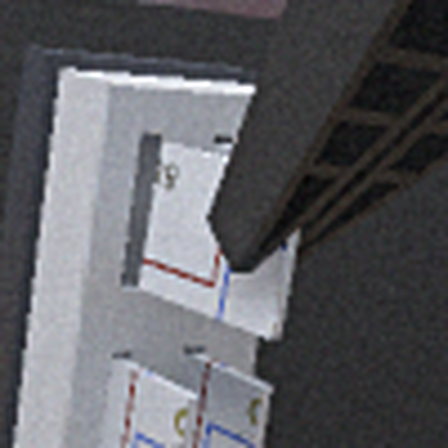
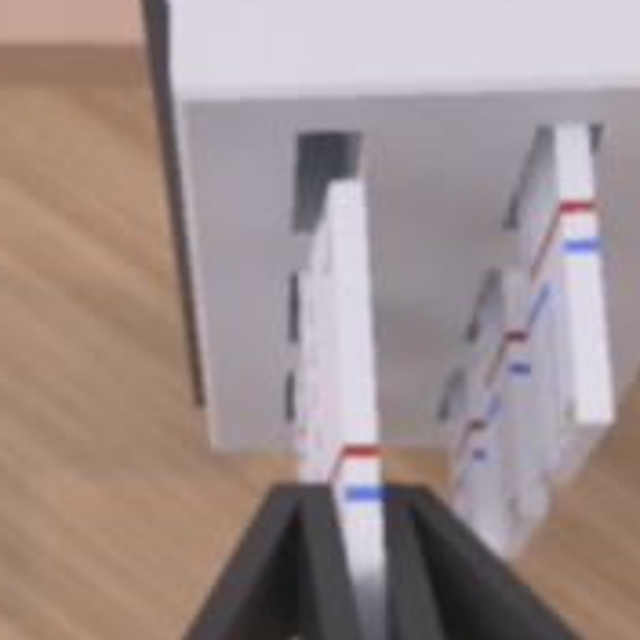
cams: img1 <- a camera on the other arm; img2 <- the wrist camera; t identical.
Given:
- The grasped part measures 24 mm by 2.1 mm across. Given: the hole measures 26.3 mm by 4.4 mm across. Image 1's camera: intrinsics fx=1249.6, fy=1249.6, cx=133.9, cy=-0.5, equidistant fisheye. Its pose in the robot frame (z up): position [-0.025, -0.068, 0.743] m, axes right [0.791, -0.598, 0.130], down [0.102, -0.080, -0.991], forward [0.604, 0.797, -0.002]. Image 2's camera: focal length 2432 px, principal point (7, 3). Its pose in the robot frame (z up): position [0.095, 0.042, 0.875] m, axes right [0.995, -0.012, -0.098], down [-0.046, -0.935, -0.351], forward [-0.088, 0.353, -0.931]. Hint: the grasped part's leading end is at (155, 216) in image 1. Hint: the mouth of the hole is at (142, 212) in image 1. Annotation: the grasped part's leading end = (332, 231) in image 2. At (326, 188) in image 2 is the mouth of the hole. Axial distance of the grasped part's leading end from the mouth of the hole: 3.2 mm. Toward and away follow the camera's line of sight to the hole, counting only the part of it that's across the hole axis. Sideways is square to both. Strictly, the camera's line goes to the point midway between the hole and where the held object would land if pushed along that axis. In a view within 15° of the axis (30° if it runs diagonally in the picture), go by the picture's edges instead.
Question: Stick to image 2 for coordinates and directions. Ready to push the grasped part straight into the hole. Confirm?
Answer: No. Roll the grasped part 3° counterclockwise, as seen from its tail end. Then slide it straight in.
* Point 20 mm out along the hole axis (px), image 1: (220, 239)
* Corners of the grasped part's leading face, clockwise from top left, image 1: (162, 143), (172, 144), (148, 287), (137, 287)
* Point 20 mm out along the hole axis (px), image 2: (339, 471)
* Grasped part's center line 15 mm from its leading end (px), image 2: (342, 444)
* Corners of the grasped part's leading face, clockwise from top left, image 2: (331, 180), (363, 179), (333, 277), (304, 277)
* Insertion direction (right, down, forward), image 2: [0.00, -0.94, 0.35]
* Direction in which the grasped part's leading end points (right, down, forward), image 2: [0.00, -0.93, 0.37]
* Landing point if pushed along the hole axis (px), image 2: (330, 188)
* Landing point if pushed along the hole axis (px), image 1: (143, 212)
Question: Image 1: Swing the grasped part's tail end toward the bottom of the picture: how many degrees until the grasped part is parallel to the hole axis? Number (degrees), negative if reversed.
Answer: 1
